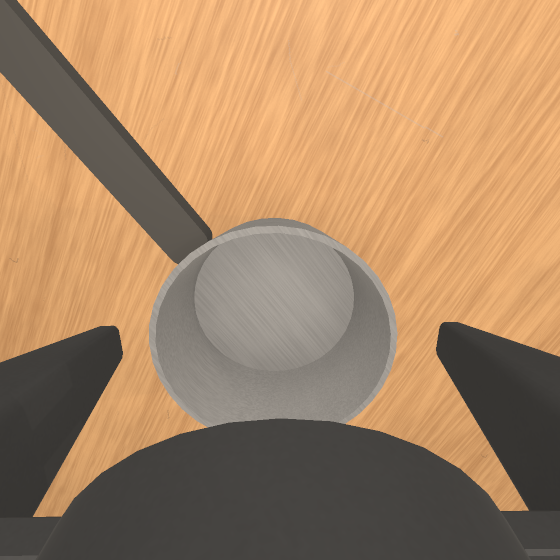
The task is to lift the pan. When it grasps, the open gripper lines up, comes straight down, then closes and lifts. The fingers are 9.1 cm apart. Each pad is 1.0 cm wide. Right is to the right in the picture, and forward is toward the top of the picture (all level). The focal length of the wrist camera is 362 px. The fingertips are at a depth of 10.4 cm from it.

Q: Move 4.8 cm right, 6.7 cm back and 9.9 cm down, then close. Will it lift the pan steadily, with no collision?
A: No

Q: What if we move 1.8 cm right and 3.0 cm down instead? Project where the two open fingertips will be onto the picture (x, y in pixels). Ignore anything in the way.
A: [203, 299] and [452, 296]

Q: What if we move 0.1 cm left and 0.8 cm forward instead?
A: [112, 315] and [438, 312]

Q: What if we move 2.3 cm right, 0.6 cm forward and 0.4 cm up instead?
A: [197, 327] and [531, 324]

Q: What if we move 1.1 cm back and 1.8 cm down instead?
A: [147, 342] and [412, 339]

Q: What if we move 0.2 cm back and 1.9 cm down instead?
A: [144, 316] and [413, 313]

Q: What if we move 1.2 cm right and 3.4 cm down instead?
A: [188, 295] and [431, 293]

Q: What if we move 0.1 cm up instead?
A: [119, 343] and [439, 339]
